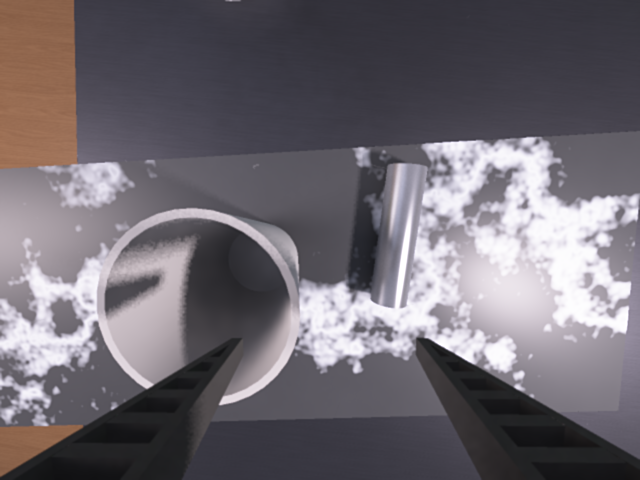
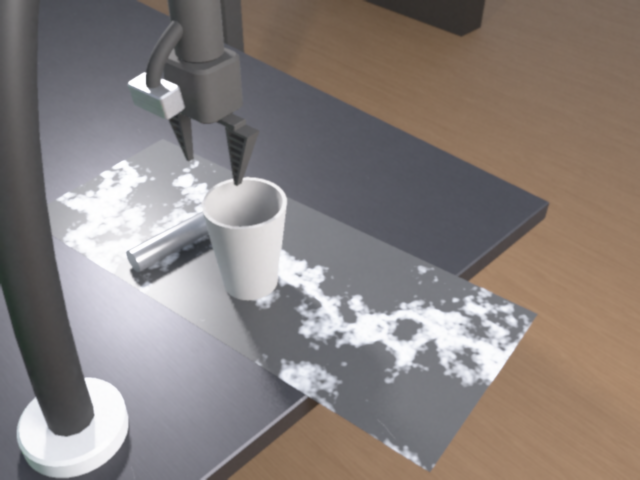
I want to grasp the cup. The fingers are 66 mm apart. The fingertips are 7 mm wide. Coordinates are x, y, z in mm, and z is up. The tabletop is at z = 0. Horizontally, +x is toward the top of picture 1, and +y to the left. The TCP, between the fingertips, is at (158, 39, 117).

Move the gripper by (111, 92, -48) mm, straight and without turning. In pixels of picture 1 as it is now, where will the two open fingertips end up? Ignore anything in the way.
(88, 94) and (213, 91)

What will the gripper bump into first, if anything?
The cup

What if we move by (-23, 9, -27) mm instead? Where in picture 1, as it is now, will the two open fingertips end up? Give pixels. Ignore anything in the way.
(243, 362) and (376, 362)

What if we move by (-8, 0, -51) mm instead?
(271, 312) and (385, 311)

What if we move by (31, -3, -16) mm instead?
(259, 259) and (414, 257)

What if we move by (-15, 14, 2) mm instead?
(206, 384) and (378, 384)

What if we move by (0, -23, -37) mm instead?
(308, 310) and (436, 309)

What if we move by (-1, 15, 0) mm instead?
(204, 349) and (375, 349)

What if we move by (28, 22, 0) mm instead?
(181, 275) and (358, 273)

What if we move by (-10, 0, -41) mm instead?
(267, 323) and (389, 322)
